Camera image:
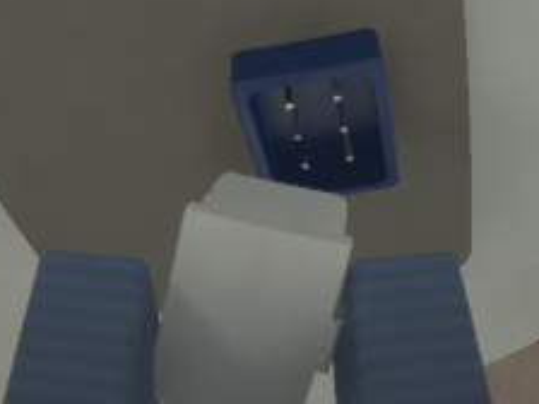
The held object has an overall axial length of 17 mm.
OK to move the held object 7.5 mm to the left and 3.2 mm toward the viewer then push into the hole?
No. That move goes the wrong way. Tilt the held object's rear end 5.8 degrees to the right and 34.2 degrees away from the viewer, pivoting on its leading end. Turn it 21.4 degrees anticlockwise, as seen from its rear end. Move the held object 7.5 mm to the right and 3.2 mm toward the viewer. Then slide it straight in.
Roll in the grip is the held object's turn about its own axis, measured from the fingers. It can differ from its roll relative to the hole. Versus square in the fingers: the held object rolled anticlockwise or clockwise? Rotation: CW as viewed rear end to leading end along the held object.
Clockwise
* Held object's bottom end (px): (265, 264)
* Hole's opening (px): (321, 142)
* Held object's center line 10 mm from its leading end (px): (252, 301)
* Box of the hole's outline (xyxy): [244, 71, 388, 200]
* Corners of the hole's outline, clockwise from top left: (244, 93), (371, 71), (388, 182), (278, 200)
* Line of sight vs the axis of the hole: 47.8 degrees
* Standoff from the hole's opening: 16.3 mm
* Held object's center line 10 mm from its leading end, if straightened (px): (266, 338)
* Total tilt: 34.6 degrees
